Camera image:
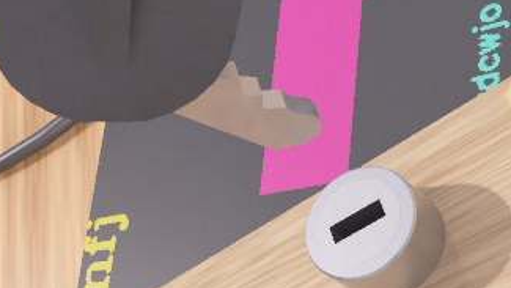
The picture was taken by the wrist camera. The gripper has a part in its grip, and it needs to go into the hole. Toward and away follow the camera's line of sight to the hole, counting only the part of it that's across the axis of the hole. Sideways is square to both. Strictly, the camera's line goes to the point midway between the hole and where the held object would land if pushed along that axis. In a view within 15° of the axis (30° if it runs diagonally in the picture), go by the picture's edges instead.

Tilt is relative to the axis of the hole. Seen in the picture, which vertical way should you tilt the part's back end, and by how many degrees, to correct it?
Up, 9°
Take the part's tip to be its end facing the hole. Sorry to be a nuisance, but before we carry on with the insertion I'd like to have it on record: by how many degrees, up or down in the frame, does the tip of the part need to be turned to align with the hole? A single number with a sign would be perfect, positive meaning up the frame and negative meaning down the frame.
-9°
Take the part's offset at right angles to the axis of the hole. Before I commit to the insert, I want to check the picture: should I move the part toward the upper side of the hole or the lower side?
Move it toward the lower side in the picture.
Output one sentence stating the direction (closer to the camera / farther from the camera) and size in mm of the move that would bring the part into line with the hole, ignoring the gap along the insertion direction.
Move it 4 mm farther from the camera.
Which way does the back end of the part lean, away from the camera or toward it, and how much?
Toward the camera, 7 degrees.
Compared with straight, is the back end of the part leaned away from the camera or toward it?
Toward the camera
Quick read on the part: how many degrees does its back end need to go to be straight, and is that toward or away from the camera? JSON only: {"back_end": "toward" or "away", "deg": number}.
{"back_end": "away", "deg": 7}
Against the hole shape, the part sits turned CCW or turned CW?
CW
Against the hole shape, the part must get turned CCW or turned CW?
CCW
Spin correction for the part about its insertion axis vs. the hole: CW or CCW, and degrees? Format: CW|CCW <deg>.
CCW 6
